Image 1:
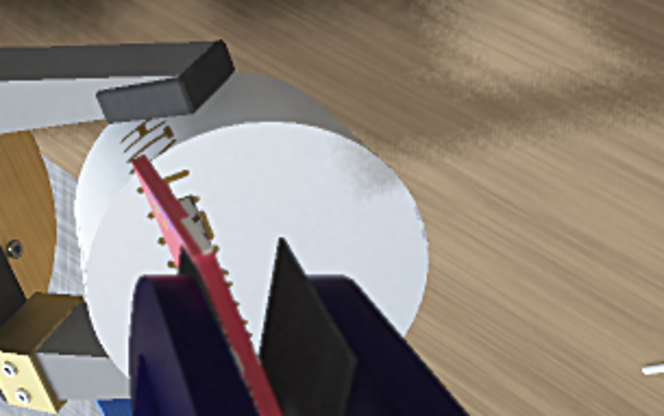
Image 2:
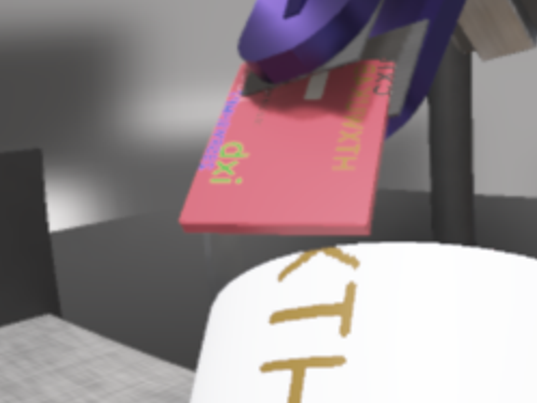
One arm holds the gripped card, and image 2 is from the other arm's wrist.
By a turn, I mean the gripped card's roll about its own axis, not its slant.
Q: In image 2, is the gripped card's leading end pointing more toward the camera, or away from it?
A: Toward
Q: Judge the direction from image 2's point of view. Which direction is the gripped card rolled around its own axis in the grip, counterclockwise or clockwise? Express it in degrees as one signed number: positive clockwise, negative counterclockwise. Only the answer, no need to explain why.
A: 25
